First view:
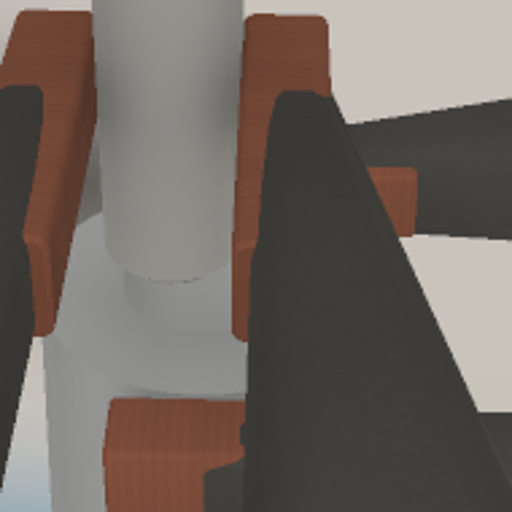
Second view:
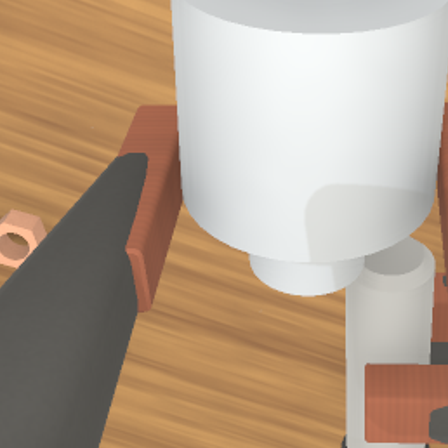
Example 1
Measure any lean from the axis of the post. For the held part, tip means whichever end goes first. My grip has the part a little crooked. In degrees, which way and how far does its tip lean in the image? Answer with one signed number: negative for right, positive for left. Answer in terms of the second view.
3°
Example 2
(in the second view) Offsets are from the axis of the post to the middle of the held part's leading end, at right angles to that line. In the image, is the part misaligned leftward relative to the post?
Yes
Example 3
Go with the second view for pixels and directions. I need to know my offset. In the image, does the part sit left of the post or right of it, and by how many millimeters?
Left of it, 14.6 mm
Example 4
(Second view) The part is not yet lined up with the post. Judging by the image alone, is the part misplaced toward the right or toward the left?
Toward the left
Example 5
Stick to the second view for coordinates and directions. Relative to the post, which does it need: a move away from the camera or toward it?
away
